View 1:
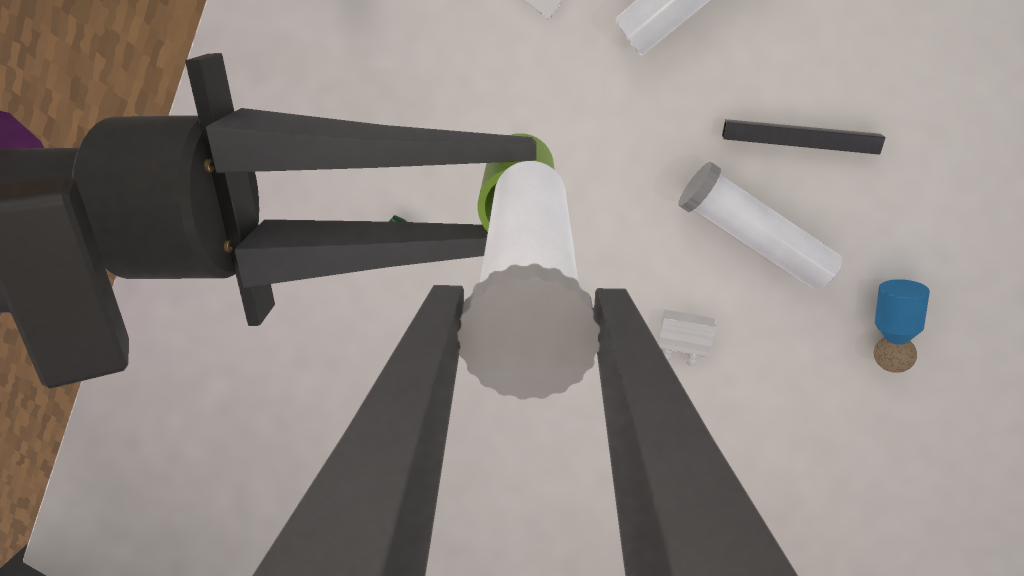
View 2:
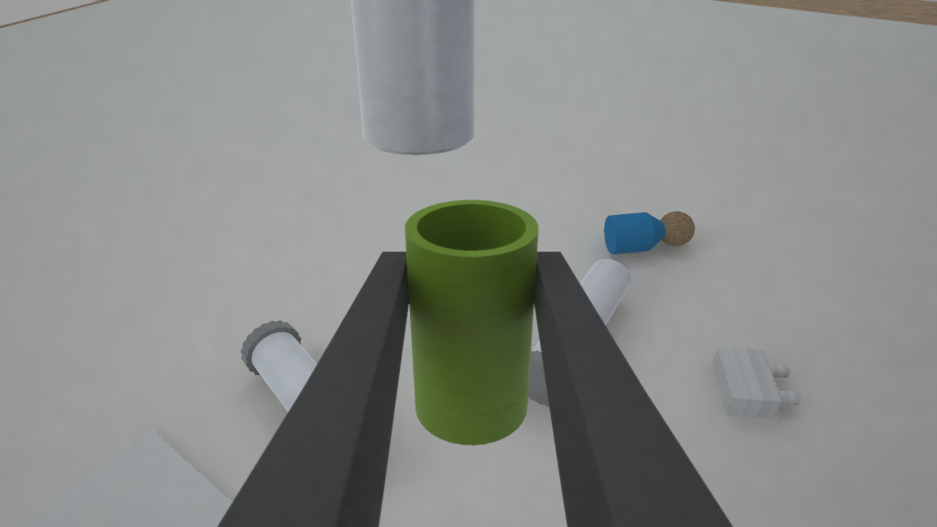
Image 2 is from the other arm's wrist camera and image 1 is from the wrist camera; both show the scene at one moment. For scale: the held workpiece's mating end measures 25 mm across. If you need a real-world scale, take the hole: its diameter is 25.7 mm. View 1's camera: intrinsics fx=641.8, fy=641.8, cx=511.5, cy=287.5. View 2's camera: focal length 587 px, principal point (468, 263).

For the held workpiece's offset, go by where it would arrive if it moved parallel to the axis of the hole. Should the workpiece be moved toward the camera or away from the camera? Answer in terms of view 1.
away from the camera
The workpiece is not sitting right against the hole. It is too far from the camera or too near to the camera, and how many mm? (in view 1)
Too near to the camera, by 12.0 mm.
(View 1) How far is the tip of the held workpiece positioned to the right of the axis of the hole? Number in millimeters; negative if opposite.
4.4
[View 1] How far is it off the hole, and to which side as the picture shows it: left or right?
4.4 mm to the right
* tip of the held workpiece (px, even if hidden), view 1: (530, 194)
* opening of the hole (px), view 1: (517, 207)
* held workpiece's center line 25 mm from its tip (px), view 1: (529, 220)
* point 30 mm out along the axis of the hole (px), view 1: (516, 237)
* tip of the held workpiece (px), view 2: (419, 139)
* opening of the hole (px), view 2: (471, 225)
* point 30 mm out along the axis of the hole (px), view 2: (471, 96)
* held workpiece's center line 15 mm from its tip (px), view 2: (416, 70)
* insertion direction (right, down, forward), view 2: [0.00, 0.88, 0.48]
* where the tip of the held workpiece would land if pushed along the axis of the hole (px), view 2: (422, 217)
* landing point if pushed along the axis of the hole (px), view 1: (530, 178)
